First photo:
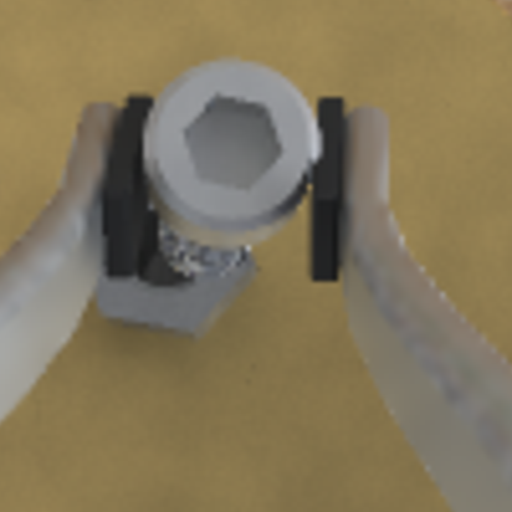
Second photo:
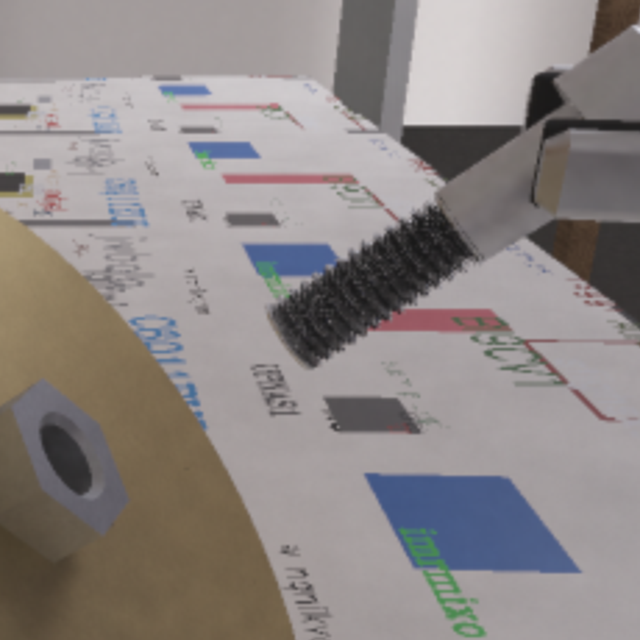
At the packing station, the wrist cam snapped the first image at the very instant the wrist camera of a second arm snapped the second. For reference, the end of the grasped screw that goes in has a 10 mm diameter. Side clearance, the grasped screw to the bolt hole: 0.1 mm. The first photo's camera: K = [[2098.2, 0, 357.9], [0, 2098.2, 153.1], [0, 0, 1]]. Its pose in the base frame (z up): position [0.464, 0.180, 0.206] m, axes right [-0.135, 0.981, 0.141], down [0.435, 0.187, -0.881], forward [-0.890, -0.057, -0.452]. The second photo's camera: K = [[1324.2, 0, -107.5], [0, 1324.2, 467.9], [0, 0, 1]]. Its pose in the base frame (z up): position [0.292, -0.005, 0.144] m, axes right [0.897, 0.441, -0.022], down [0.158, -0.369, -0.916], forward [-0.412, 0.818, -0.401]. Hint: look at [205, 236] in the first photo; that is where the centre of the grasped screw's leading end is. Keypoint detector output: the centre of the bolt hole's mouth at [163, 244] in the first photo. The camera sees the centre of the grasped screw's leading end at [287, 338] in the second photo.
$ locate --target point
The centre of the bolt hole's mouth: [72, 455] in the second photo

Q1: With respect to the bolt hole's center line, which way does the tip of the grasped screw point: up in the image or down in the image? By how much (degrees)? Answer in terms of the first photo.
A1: 0°
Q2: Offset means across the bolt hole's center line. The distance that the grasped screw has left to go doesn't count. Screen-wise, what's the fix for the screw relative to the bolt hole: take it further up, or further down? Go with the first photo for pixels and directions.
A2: Take it further up on the screen.
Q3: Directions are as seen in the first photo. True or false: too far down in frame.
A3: True
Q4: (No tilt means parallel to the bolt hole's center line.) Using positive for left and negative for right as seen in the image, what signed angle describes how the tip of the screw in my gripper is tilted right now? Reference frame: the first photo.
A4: 8°
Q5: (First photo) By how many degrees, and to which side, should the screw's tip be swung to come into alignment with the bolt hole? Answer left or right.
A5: 8 degrees, right
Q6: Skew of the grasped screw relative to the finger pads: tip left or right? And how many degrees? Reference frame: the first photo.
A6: Left, 8°
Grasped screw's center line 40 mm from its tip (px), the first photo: [227, 161]
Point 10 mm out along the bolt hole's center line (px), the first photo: [155, 230]
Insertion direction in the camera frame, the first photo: [0.01, 0.21, 0.98]
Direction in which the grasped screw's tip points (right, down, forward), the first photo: [-0.12, 0.21, 0.97]
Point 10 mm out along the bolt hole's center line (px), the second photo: [134, 417]
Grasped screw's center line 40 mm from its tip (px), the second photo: [610, 128]
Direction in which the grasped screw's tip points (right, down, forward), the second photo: [-0.72, 0.52, 0.46]
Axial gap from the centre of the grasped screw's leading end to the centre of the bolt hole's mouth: 28.6 mm
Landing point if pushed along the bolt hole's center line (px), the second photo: [103, 448]
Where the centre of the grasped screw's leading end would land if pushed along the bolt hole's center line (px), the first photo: [224, 277]
